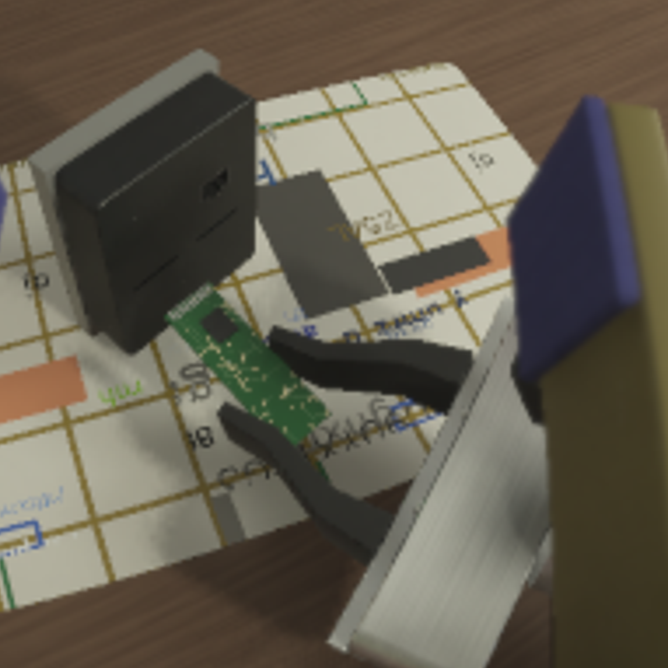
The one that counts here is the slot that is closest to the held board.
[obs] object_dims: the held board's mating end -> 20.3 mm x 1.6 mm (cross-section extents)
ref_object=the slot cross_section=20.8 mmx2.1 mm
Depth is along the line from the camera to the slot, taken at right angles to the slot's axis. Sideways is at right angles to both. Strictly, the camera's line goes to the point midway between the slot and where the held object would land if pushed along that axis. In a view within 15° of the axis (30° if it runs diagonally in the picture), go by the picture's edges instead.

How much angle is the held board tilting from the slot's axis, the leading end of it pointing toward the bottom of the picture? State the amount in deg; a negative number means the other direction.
-8

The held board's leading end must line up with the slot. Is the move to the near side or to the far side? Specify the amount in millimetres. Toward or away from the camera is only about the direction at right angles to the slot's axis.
Unclear from this view: probably between 2.0 mm to the near side and 9.0 mm to the far side. A closer look or another angle would help.

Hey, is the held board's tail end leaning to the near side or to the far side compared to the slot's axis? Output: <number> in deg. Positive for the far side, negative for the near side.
+5

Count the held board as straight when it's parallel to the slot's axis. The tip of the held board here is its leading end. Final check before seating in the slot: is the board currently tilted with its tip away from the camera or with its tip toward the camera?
It is tilted with its tip 5° toward the camera.

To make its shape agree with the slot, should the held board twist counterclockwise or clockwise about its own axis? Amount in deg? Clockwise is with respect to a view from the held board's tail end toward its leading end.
Can't tell exactly from this view: somewhere between 27° clockwise and 2° counterclockwise. I'd look again from closer, or from another side.
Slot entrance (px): (155, 273)
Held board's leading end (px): (186, 299)
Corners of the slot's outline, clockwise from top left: (133, 288), (176, 255), (176, 258), (134, 292)
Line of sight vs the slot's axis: 61°
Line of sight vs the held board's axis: 69°
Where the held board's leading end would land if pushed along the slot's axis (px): (155, 273)
